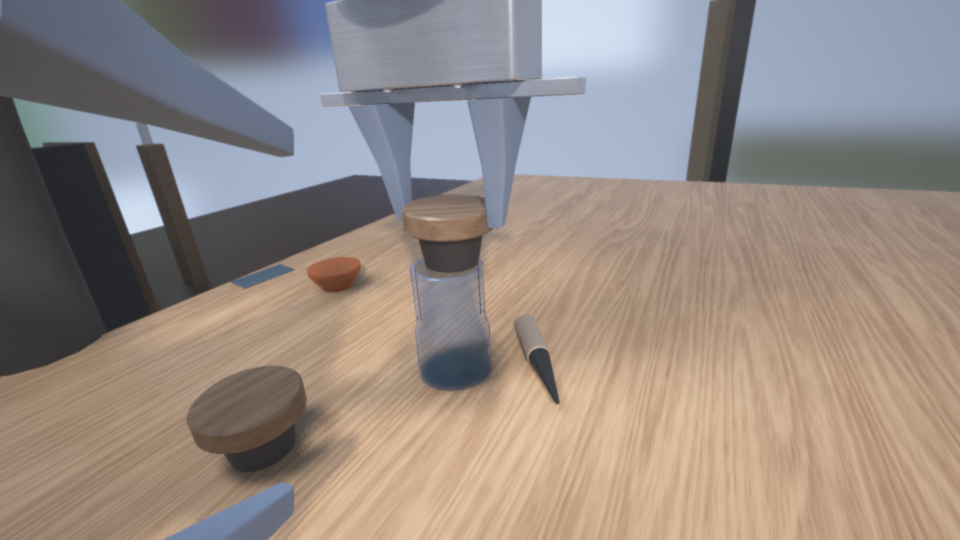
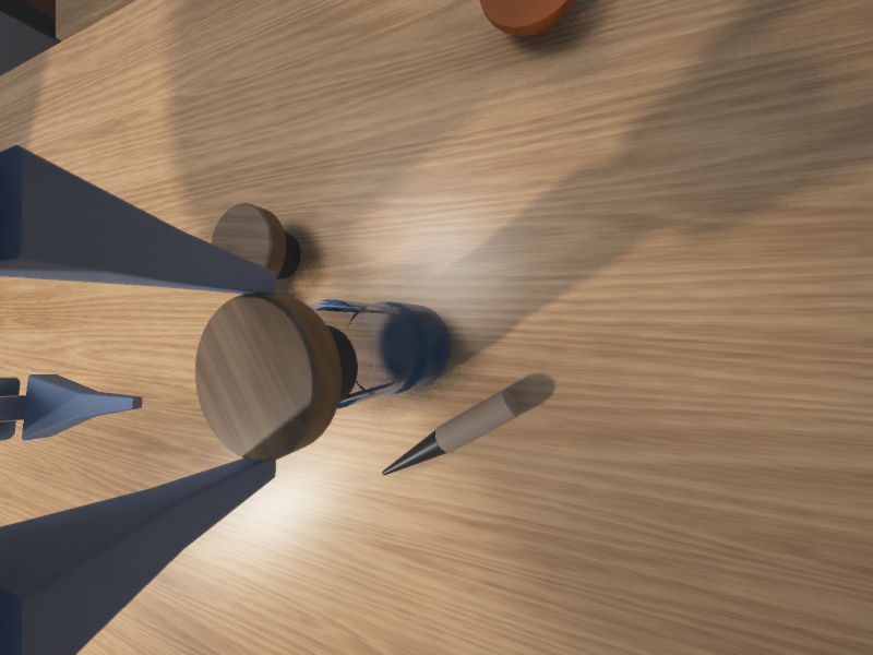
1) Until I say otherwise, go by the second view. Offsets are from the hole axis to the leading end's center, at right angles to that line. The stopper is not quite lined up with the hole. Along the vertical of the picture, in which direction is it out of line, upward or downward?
Downward
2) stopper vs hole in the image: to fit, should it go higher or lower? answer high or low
high
